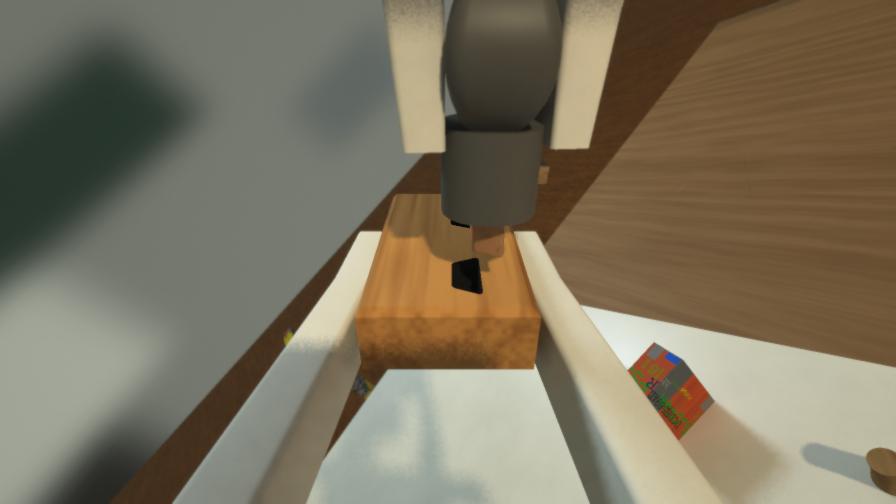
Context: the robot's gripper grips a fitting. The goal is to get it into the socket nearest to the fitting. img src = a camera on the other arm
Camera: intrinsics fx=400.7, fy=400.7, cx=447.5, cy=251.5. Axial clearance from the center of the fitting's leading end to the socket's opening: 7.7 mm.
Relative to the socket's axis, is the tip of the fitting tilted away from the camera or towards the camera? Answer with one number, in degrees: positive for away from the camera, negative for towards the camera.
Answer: -0.4
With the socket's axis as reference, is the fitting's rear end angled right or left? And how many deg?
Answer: 0.1 deg right
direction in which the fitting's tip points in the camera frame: [0.00, 0.88, 0.48]
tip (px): (484, 241)
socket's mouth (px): (466, 274)
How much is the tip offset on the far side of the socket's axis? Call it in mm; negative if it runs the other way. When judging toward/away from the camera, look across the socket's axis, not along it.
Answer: 2.0
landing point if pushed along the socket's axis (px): (483, 270)
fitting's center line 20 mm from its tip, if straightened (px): (489, 152)
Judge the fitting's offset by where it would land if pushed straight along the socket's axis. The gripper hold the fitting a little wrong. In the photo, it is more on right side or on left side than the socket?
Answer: Right side
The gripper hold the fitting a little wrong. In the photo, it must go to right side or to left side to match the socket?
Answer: Left side
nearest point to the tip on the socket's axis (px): (466, 245)
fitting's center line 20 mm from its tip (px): (489, 152)
